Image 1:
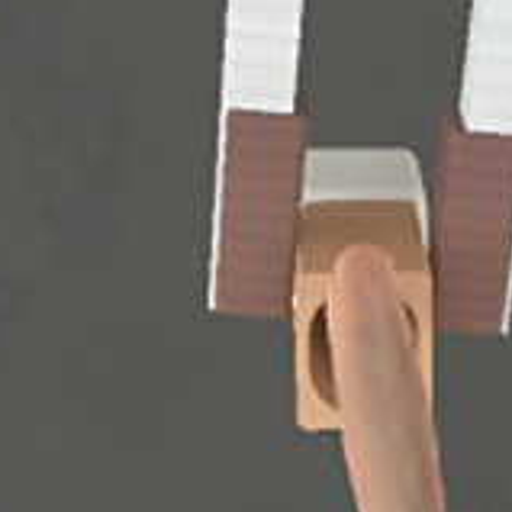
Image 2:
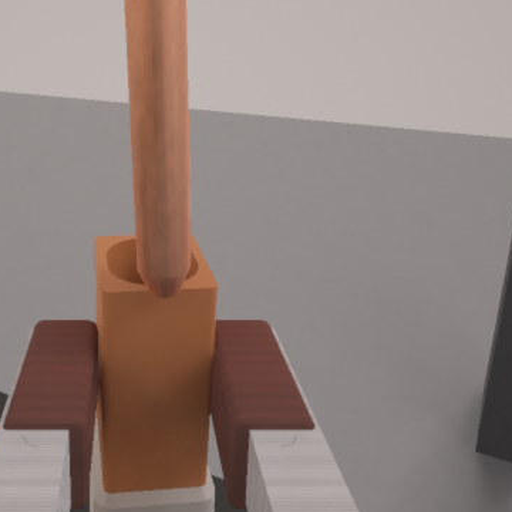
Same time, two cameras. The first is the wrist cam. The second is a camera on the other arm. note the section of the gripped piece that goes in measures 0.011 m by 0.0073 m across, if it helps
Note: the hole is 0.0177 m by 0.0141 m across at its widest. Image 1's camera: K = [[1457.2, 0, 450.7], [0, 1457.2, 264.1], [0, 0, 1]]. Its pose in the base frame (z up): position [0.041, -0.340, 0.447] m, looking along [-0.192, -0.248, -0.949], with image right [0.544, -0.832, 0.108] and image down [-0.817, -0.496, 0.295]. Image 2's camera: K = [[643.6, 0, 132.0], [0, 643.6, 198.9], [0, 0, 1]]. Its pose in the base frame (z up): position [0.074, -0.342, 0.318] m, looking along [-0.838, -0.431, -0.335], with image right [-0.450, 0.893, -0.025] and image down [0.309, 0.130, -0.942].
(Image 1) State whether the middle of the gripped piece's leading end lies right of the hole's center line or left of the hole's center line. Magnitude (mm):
Left, 0.3 mm
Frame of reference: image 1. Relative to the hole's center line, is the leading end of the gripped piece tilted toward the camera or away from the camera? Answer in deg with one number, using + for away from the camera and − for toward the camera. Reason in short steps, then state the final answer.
If it were straight, the gripped piece would be seen about 18° from end-on
It's seen about 20° from end-on
Its tail end leans 20 - 18 = 2° away from the camera, so its leading end points toward the camera
=> -2
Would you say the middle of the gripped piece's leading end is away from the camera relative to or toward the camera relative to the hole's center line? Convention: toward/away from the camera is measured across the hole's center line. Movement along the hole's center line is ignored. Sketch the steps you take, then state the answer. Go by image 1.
Image 1: leading end at [357, 275], hole at [364, 351]
Image 2: leading end at [165, 287], hole at [151, 259]
Let g be the gap along the axis, d the offset away from image 1's camera, and s the offset to the right in image 1
s ≈ -0.3 mm
In image 1 it looks -9.5 mm out along the axis: 0.35 g + 0.94 d = -9.5
In image 2 it looks -3.9 mm out along the axis: 0.91 g + 0.41 d - 0.07 s = -3.9
Solving: g = 0.3 mm, d = -10.2 mm
=> Toward
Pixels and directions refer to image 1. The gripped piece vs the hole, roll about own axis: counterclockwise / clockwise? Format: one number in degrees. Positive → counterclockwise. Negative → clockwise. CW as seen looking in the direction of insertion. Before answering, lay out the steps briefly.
Across its leading end, its midline runs from [340, 271] to [375, 278]
Matched to the hole, that would run from [340, 275] to [375, 274]
So it's rolled about 15° clockwise
=> -15
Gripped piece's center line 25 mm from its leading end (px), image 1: [373, 353]
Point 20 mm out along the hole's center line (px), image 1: [367, 414]
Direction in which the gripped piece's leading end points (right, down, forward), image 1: [-0.13, -0.33, 0.94]
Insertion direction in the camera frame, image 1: [-0.08, -0.29, 0.95]
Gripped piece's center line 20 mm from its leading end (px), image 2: [160, 150]
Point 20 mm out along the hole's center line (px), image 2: [153, 135]
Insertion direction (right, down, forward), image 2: [-0.01, 0.94, 0.33]
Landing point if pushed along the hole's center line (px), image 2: [165, 289]
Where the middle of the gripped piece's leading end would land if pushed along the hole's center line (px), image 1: [357, 274]
